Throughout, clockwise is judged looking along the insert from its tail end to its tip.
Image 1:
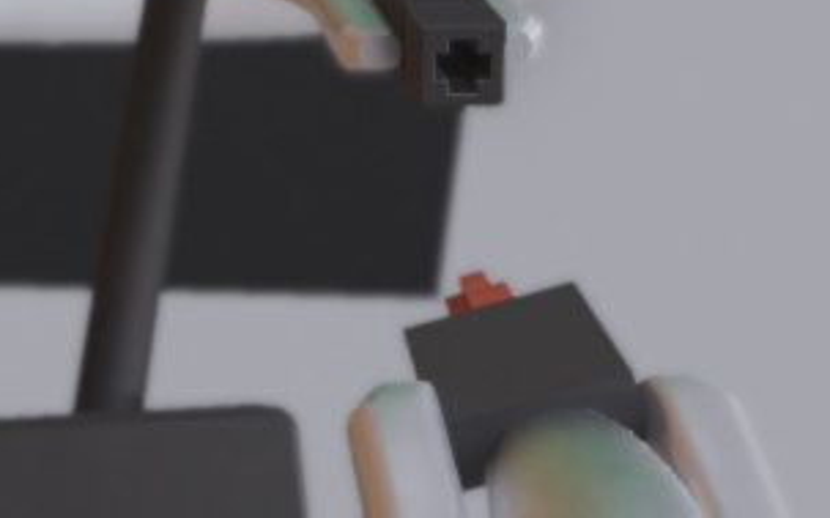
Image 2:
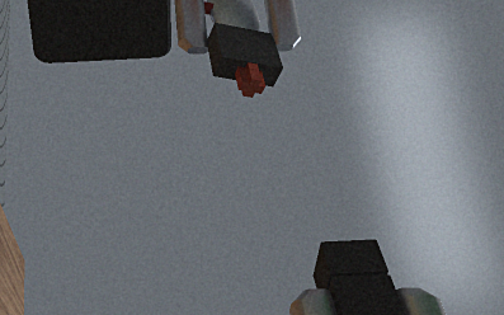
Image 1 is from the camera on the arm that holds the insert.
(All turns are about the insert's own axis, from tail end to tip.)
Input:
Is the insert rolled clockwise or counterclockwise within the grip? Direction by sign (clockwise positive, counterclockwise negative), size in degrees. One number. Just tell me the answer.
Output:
-16
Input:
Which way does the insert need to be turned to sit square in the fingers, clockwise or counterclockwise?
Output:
Clockwise
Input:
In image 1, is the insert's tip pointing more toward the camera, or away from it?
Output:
Away
